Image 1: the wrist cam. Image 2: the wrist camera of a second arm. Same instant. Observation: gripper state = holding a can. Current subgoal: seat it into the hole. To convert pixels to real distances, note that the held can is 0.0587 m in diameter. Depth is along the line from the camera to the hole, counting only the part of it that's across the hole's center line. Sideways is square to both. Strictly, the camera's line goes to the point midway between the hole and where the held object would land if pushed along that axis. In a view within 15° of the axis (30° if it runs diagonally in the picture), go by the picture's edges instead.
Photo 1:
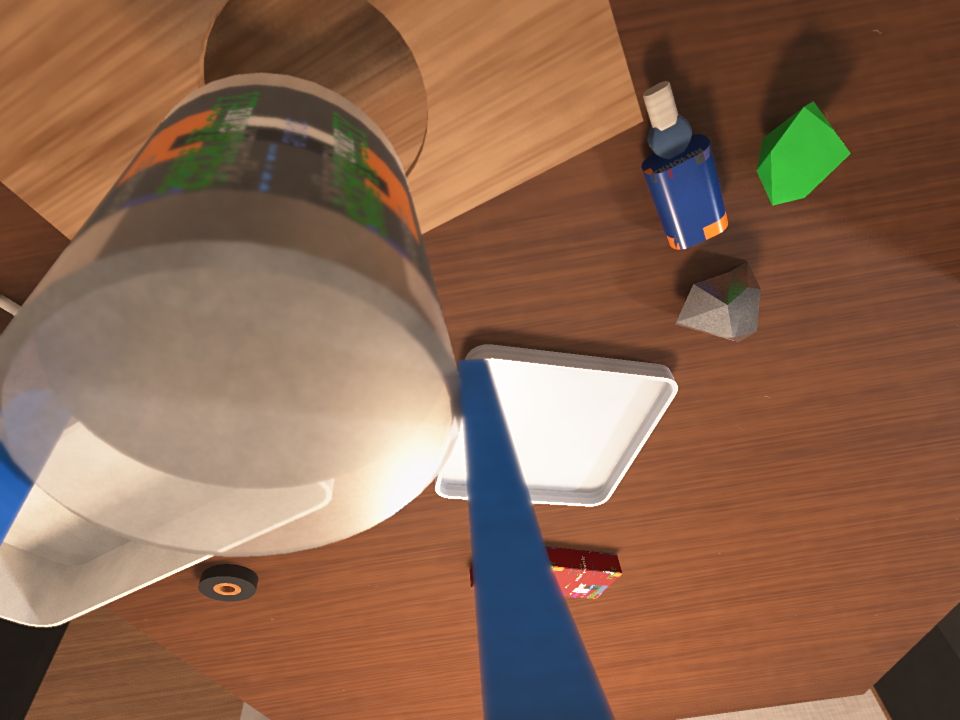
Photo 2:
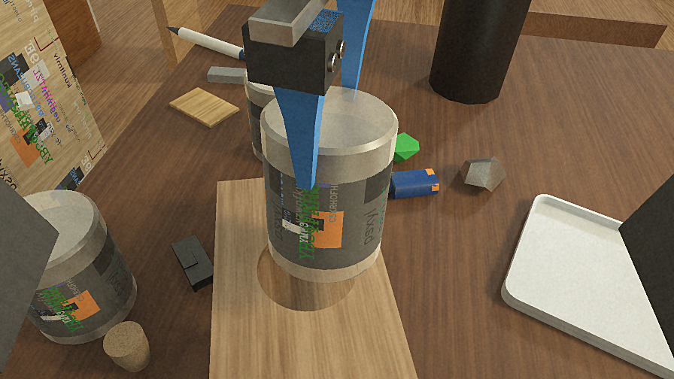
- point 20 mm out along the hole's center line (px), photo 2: [307, 245]
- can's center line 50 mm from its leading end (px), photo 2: [327, 165]
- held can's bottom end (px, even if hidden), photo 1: [287, 205]
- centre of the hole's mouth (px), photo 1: [317, 110]

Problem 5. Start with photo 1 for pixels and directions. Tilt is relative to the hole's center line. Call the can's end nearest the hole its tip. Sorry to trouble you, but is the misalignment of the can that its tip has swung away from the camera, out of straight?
Yes
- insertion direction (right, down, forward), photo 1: [-0.08, -0.67, 0.74]
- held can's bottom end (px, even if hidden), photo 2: [324, 242]
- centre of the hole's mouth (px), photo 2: [307, 265]

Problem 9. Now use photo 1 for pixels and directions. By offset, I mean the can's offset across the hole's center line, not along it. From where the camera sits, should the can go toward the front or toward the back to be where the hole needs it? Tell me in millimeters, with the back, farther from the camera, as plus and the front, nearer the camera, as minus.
-12.1 mm

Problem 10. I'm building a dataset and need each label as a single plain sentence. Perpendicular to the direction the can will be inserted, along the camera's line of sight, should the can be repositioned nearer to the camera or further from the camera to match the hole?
It should be repositioned nearer to the camera.
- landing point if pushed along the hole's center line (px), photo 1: [308, 152]
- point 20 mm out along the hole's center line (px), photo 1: [305, 136]
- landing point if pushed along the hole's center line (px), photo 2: [323, 277]
